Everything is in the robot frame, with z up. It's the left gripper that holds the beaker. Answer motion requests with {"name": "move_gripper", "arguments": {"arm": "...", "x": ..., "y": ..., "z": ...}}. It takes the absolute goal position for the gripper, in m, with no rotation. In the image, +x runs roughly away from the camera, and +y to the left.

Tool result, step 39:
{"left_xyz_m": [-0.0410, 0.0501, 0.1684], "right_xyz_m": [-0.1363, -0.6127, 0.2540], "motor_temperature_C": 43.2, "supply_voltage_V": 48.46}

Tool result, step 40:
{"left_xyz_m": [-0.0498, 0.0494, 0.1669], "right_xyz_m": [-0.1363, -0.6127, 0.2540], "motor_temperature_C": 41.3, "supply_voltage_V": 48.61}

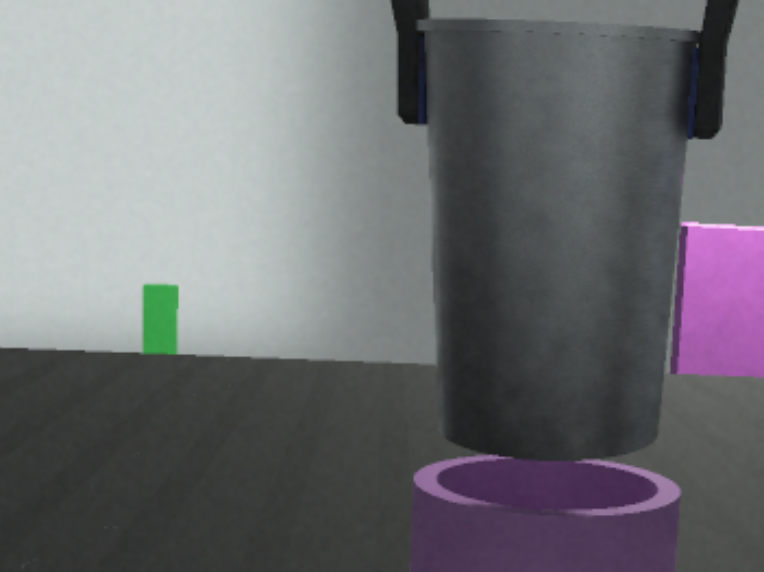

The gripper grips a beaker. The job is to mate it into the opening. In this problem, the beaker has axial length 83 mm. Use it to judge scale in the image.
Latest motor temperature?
41.3 C

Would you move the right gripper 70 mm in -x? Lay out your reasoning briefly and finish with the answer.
Now at [-0.1363, -0.6127, 0.2540]
Move by [-0.0700, 0.0000, 0.0000]
x: -0.1363 - 0.0700 = -0.2063
y: -0.6127 + 0.0000 = -0.6127
z: 0.2540 + 0.0000 = 0.2540
Answer: {"name": "move_gripper", "arguments": {"arm": "right", "x": -0.2063, "y": -0.6127, "z": 0.2540}}
